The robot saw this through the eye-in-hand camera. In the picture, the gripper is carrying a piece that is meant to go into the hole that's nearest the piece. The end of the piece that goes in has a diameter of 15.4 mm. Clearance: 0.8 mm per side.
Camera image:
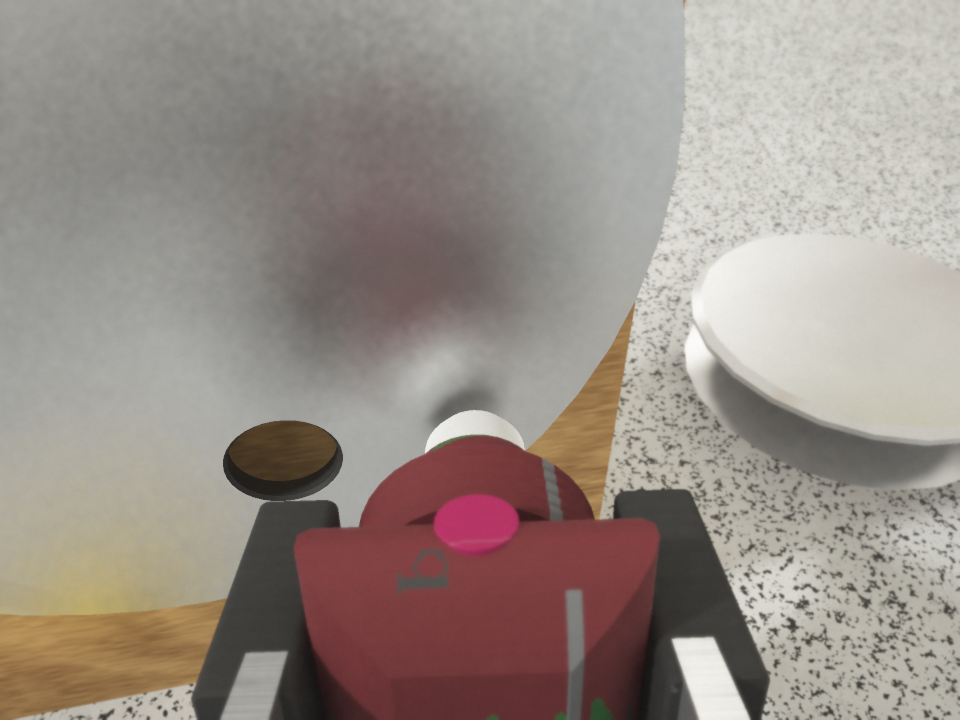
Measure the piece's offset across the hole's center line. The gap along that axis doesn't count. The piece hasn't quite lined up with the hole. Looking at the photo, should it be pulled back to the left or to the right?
It should be pulled back to the left.

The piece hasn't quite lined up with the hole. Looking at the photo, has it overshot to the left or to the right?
It has overshot to the right.

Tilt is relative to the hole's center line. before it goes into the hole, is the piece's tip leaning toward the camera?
no

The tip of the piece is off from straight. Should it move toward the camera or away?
toward

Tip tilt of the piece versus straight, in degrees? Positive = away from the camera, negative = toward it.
+13.0°

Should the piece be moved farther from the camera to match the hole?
Yes

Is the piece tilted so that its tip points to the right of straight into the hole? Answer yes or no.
yes
